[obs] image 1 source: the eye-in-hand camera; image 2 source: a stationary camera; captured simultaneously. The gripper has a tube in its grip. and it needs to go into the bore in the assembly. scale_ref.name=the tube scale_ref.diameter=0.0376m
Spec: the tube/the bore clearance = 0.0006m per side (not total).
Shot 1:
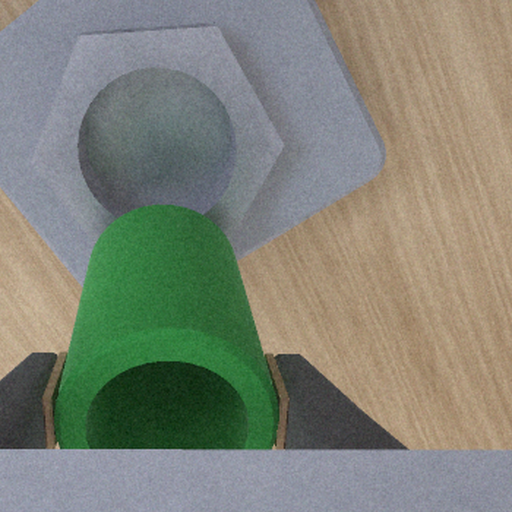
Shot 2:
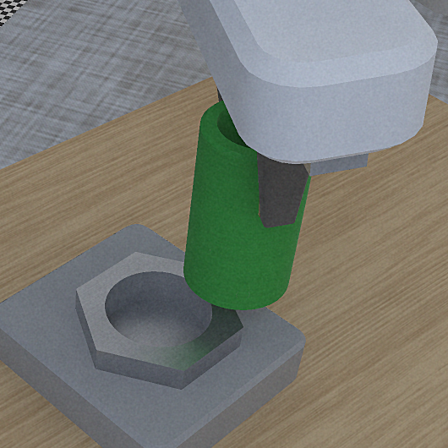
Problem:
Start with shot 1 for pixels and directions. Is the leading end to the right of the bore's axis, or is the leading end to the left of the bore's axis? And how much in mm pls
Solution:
right, 2.5 mm
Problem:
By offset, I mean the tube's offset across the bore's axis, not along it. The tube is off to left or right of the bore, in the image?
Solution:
Right
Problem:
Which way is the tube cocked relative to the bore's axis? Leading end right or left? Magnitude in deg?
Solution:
left, 1°
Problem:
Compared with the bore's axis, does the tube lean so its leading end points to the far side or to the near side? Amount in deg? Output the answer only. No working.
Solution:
0°
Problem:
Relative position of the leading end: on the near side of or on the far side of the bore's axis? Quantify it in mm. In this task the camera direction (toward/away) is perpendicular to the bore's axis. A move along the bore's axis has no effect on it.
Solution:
far side, 27.6 mm
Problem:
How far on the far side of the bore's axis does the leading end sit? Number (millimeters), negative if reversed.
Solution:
27.6
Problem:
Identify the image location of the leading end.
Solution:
x=163, y=277
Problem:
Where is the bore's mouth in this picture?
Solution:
x=157, y=153
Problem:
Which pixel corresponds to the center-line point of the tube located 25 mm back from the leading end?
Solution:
x=164, y=324
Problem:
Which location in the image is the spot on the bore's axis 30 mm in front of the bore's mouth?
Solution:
x=155, y=189
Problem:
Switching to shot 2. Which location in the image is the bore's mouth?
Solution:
x=158, y=307
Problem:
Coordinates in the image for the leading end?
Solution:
x=235, y=273
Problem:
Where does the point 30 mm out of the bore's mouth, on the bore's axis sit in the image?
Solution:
x=165, y=245
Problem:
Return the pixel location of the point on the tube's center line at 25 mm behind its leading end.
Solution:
x=244, y=219
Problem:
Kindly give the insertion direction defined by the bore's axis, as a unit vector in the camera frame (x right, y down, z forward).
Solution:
[-0.02, 0.72, 0.70]
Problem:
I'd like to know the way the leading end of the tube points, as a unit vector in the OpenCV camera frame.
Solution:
[-0.01, 0.73, 0.68]
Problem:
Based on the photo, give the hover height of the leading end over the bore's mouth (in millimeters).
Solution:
12.1 mm
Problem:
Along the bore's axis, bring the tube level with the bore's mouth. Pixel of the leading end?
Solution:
x=231, y=298
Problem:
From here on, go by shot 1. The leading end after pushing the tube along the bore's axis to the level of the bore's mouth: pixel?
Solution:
x=163, y=258
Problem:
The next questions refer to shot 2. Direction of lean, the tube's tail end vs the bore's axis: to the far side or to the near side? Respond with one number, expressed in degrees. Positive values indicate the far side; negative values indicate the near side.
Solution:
1
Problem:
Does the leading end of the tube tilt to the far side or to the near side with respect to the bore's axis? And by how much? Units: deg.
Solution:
near side, 1°
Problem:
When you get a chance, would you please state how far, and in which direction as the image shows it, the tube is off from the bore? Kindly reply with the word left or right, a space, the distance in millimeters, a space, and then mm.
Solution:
right 25.6 mm
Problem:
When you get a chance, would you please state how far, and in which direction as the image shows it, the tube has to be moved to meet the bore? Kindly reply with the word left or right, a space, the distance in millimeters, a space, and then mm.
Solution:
left 25.6 mm
